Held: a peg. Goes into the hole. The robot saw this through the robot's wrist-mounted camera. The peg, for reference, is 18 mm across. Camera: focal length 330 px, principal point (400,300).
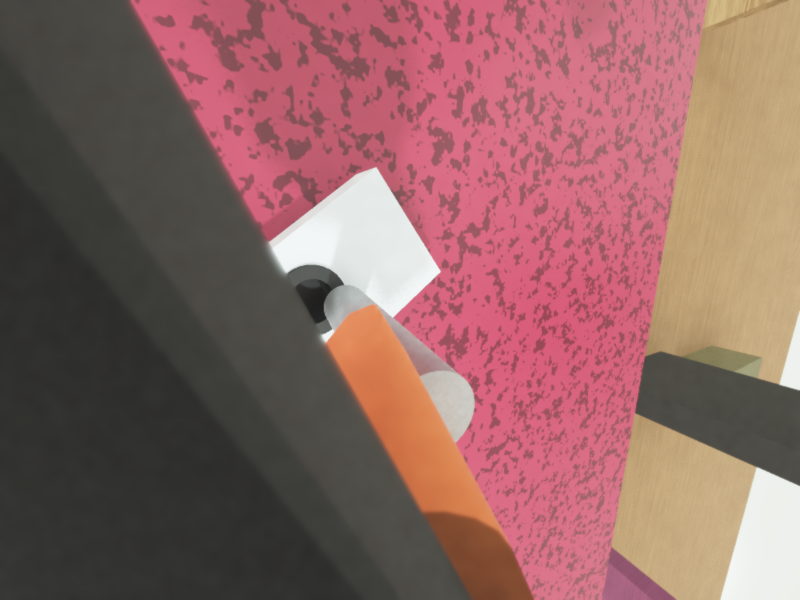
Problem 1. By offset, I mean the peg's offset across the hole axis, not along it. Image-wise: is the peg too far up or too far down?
Too far down
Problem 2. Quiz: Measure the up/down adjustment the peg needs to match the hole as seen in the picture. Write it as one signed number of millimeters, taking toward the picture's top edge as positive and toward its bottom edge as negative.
+2 mm
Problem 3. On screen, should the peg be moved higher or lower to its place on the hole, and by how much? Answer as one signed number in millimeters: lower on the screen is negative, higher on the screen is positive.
+2 mm
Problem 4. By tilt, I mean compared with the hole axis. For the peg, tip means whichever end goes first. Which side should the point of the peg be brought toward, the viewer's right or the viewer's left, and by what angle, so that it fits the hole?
The viewer's left, 8°
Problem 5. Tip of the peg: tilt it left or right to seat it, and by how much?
Left by 8°
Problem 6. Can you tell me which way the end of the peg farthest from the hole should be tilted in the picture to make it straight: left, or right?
Right
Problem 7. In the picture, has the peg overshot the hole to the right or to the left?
It has overshot to the right.
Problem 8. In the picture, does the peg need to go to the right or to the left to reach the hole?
It needs to go to the left.
